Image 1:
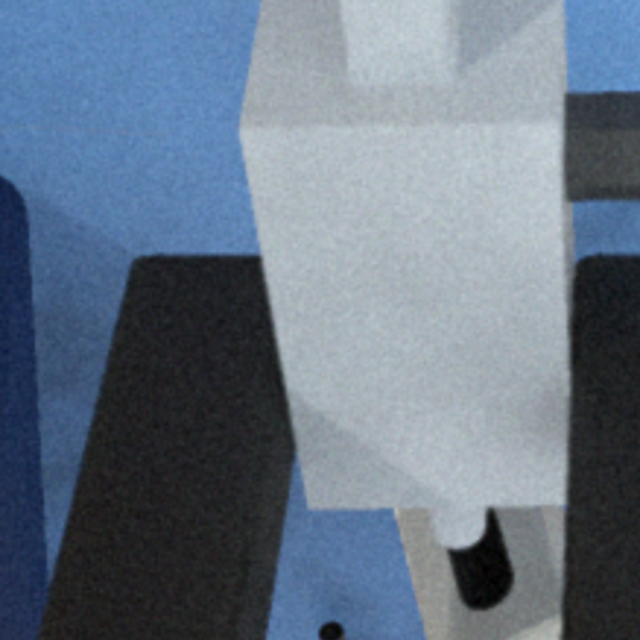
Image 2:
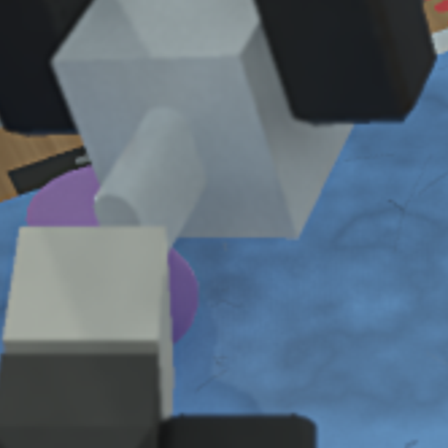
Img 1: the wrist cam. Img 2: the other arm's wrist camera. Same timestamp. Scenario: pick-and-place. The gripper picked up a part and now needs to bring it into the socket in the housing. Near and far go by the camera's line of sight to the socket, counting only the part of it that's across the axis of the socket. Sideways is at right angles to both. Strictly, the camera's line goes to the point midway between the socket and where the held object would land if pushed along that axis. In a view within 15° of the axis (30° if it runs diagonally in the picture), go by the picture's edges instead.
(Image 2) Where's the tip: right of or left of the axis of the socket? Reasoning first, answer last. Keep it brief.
Tip at (124, 237), socket at (100, 302)
Gap along the axis ≈ 8.0 mm
Pushed straight in, it lands at (119, 300)
Its miss has a component of 18.8 px right
Scale that way ≈ 11.87 px/mm
Offset = 18.8 / 11.87 = 1.6 mm
Answer: Right

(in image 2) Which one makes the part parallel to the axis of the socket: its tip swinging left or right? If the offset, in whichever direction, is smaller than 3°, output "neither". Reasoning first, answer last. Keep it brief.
Tip at (124, 237)
30 mm back along its center line: (239, 43)
If it were straight, that would be at (143, 36)
The difference has a component of 96.4 px right
At about 10.15 px/mm, that's 96.4 / 10.15 = 9.5 mm
Its tail end leans asin(9.5 / 30) = 18° that way, so its tip points left
Answer: Right

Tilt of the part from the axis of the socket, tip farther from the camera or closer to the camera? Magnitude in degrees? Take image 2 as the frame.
Farther, 3°

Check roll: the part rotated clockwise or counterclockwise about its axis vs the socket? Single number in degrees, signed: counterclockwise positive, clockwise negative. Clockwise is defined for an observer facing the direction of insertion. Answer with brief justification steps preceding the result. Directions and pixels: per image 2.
Across its tip, its midline runs from (104, 237) to (145, 237)
Matched to the socket, that would run from (103, 232) to (146, 242)
So it's rolled about 15° clockwise
Answer: -15

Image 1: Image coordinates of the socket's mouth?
(478, 554)

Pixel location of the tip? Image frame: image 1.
(459, 497)

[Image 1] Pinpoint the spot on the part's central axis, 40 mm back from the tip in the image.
(420, 121)

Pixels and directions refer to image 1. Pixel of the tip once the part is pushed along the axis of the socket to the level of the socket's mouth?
(496, 548)
